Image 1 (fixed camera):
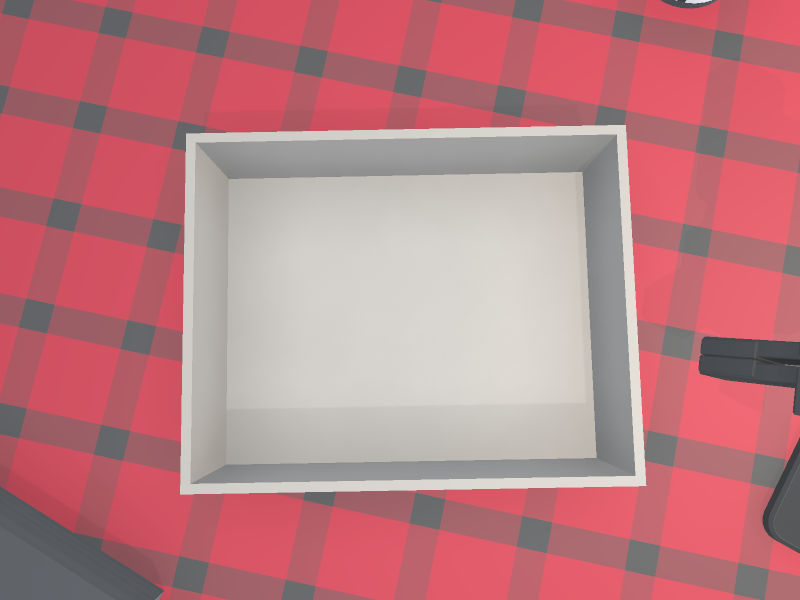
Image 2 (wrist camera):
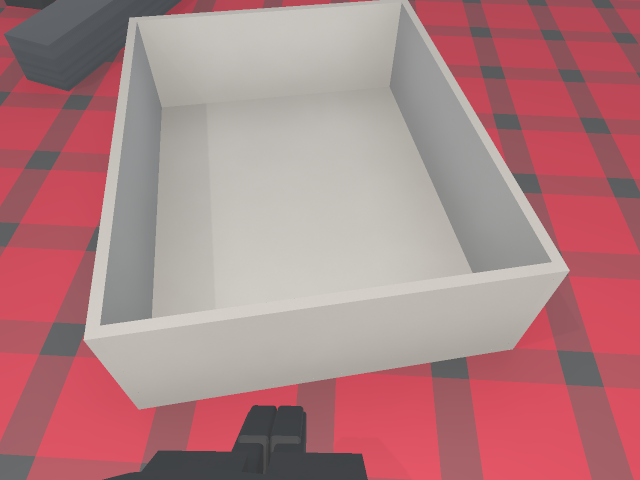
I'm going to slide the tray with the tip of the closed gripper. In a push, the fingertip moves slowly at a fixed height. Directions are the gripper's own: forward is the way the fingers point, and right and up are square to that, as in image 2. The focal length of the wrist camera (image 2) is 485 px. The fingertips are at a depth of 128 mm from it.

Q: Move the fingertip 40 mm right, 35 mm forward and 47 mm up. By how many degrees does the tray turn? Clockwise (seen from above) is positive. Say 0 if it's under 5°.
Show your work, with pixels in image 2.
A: The push goes from [276, 453] to [406, 272].
In image 2, it goes mostly up.
The center of mass is at [299, 178]. Projected to the push's height, it's at [297, 135].
The push's line passes right of the center of mass.
Pushing up, right of the center of mass, turns it counterclockwise.
Answer: -12

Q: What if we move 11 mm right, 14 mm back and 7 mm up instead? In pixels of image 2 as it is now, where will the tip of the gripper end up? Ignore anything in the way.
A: [320, 448]

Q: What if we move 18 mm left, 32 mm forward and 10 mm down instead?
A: [230, 443]

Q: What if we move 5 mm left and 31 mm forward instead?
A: [268, 414]

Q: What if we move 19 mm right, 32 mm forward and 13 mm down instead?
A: [341, 453]

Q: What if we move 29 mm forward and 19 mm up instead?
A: [285, 357]
